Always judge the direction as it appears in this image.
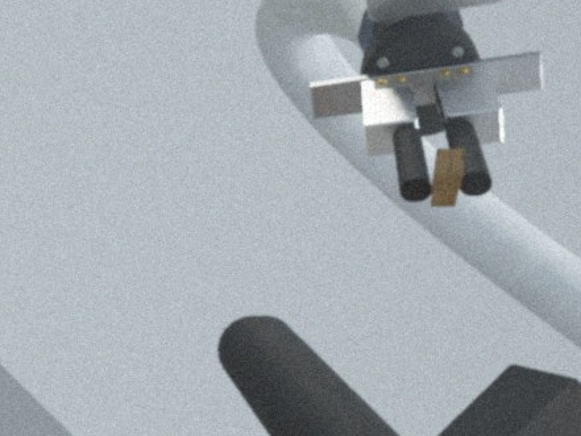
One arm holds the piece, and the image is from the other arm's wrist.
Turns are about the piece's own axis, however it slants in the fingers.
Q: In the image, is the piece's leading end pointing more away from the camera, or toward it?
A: Toward

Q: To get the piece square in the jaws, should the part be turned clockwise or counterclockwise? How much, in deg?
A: Counterclockwise, 7°

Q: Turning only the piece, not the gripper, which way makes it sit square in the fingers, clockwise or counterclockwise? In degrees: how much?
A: Counterclockwise, 7°
